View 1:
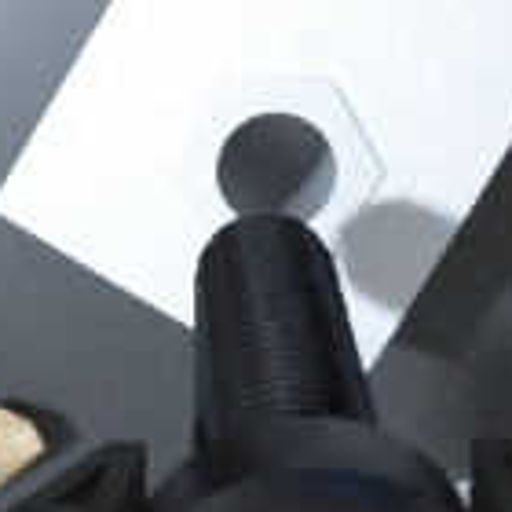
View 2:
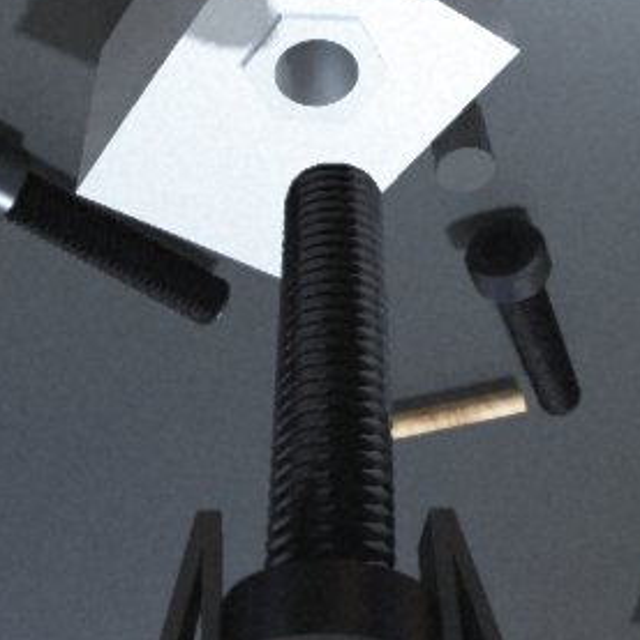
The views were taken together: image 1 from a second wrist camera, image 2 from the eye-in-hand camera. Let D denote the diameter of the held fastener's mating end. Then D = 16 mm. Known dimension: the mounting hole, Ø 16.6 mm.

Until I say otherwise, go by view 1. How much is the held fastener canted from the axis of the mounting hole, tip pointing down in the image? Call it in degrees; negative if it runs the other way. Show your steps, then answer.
Tip at [265, 275]
50 mm back along its center line: [287, 445]
If it were straight, that would be at [251, 407]
The difference has a component of 38.7 px down in the image
At about 11.22 px/mm, that's 38.7 / 11.22 = 3.4 mm
Its back end leans asin(3.4 / 50) = 4° that way, so its tip points up in the image
Answer: -4

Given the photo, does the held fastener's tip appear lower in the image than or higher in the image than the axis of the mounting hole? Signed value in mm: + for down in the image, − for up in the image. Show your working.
Tip at [265, 275], mounting hole at [276, 171]
Gap along the axis ≈ 40.7 mm
Pushed straight in, it lands at [271, 209]
Its miss has a component of 38.0 px down in the image
Scale that way ≈ 7.17 px/mm
Offset = 38.0 / 7.17 = 5.3 mm
Answer: +5.3
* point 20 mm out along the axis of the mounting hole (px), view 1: [273, 197]
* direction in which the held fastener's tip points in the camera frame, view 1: [-0.04, -0.04, 1.00]
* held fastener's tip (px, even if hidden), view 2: [333, 197]
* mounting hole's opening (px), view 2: [316, 73]
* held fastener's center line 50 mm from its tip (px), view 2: [332, 445]
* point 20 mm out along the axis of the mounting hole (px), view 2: [321, 139]
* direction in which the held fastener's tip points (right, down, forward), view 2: [0.06, -0.71, 0.71]
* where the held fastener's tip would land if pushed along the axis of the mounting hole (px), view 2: [321, 51]

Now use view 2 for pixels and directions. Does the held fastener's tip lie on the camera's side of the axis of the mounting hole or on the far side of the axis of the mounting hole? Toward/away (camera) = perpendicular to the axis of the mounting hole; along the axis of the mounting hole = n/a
camera's side

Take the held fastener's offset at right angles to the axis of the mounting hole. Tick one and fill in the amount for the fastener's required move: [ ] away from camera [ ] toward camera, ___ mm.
Away from camera, 5.2 mm

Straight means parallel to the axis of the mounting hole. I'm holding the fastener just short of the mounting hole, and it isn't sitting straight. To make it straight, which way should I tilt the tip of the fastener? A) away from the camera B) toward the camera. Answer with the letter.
B
